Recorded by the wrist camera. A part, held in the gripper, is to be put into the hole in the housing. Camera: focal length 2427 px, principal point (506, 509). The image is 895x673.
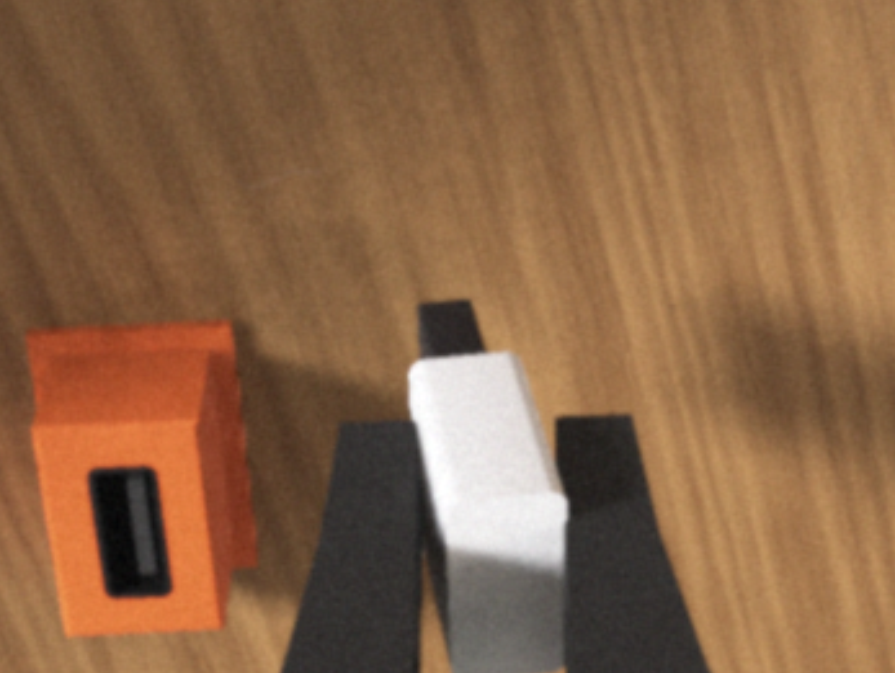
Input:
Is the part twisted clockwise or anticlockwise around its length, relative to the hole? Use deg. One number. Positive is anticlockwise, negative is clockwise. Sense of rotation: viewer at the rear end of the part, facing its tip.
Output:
-1

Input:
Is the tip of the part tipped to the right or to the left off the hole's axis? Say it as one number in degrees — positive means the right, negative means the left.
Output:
-8

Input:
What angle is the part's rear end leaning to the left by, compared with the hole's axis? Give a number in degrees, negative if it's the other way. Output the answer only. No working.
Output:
-8

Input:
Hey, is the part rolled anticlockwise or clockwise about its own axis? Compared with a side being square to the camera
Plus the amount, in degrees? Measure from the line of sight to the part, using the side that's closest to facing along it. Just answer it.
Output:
clockwise, 11 deg

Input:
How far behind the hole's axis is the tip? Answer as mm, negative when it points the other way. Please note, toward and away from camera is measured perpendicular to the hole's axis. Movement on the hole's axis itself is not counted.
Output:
-20.1

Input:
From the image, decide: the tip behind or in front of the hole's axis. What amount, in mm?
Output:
in front, 20.1 mm

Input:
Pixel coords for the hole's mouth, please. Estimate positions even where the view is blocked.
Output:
(130, 533)

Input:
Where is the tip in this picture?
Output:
(446, 362)

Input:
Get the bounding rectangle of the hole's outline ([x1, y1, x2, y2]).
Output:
[93, 471, 166, 593]

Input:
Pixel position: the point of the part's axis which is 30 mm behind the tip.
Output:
(503, 575)

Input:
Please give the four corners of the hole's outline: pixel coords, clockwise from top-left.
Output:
(93, 473), (149, 471), (166, 591), (111, 593)

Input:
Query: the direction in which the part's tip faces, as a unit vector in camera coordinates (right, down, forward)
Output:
[-0.16, -0.56, 0.81]

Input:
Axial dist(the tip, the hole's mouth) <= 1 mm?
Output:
yes
